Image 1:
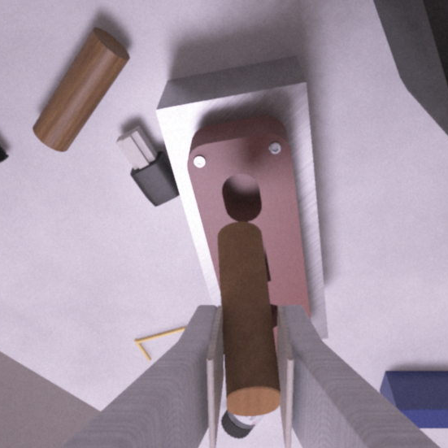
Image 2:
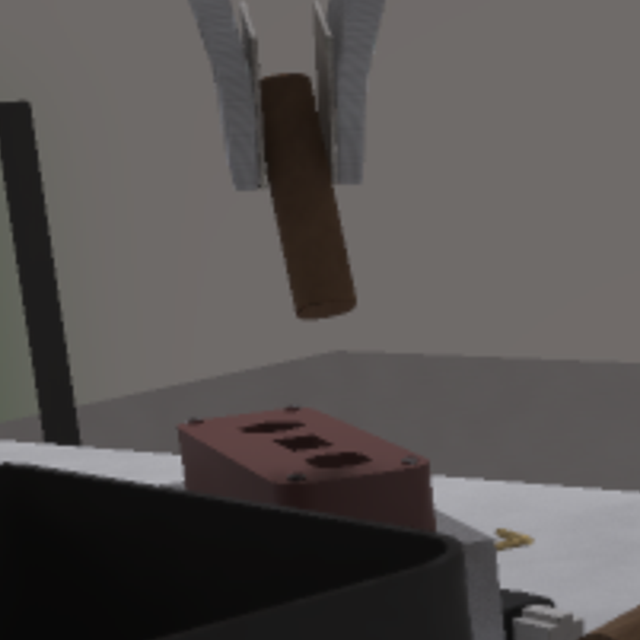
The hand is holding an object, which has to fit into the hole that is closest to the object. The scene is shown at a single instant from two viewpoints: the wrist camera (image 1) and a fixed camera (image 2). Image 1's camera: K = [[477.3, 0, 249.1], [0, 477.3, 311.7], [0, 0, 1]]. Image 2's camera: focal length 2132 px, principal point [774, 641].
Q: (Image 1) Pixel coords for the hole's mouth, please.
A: [242, 198]
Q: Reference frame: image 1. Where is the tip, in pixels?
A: [239, 242]
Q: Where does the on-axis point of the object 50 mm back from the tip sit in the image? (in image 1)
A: [252, 386]
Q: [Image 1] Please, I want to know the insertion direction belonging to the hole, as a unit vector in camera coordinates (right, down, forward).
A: [-0.02, -0.66, 0.75]
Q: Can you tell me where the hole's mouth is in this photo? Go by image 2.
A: [338, 460]
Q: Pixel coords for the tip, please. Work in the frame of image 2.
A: [326, 310]
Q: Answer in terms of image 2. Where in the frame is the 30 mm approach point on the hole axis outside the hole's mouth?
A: [324, 337]
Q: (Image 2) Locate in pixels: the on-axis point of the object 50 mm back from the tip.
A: [284, 105]
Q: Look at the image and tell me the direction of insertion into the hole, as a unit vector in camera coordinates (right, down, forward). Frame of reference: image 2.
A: [0.06, 0.96, 0.27]
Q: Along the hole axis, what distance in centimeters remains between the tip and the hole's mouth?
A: 3.69 cm
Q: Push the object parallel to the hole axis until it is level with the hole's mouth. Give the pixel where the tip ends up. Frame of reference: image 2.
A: [344, 462]
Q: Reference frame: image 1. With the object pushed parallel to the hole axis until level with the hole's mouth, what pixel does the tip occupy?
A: [239, 189]
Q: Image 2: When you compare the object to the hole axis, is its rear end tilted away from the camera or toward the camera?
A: Away
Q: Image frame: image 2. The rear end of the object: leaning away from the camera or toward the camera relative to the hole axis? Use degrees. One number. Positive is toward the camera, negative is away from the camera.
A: -17
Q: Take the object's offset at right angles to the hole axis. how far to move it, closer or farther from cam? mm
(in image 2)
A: farther, 3.8 mm
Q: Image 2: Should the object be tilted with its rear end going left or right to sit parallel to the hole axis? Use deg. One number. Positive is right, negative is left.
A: +5
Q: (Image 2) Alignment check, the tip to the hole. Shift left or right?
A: Left
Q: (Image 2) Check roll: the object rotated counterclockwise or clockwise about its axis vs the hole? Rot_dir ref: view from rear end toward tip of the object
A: Clockwise
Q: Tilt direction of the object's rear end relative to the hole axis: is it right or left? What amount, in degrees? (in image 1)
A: Right, 3 degrees
